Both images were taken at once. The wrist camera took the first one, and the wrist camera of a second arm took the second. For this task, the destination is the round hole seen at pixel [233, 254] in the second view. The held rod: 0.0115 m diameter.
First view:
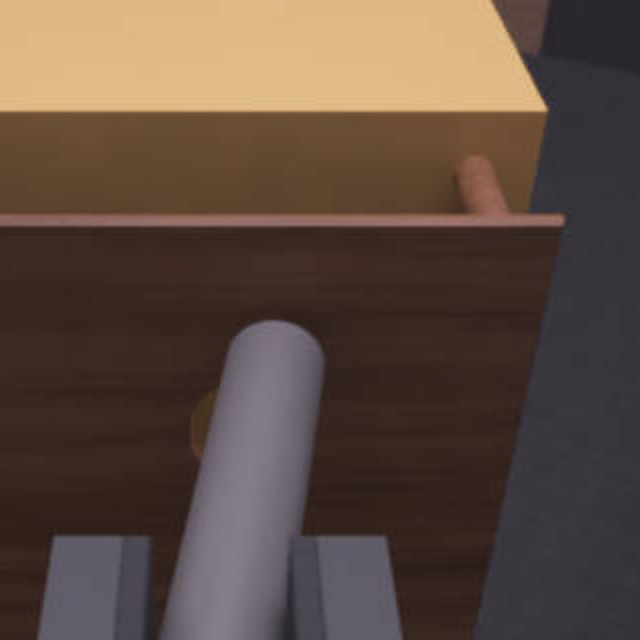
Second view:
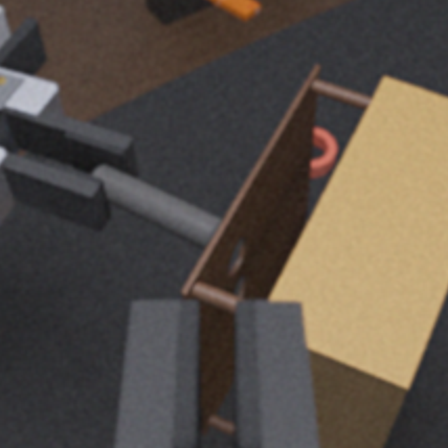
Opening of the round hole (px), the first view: (245, 430)
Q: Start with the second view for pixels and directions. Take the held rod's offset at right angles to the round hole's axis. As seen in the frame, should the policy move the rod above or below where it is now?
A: Below
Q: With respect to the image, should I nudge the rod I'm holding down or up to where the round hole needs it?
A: down
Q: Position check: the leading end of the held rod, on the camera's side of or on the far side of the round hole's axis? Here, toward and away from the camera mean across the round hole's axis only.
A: Camera's side
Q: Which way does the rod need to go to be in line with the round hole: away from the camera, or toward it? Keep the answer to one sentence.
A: It needs to go away from the camera.
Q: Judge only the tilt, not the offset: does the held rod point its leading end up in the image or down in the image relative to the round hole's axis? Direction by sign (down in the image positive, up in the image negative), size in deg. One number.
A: 5
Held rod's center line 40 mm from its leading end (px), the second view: (123, 191)
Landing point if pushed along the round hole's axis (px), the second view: (227, 241)
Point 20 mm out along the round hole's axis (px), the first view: (247, 531)
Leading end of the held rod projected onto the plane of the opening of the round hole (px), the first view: (275, 344)
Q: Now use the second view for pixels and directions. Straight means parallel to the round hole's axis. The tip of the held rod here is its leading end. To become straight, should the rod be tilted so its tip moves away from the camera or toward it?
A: It should be tilted so its tip moves away from the camera.
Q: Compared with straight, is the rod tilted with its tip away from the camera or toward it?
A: It's tilted with its tip toward the camera.
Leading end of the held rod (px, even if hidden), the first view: (276, 358)
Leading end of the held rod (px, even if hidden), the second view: (219, 238)
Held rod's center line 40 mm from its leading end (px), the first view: (230, 602)
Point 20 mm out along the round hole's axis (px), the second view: (181, 234)
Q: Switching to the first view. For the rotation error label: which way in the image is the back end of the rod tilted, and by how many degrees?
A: Left, 8°
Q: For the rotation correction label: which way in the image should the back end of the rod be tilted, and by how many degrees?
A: Right, 8°
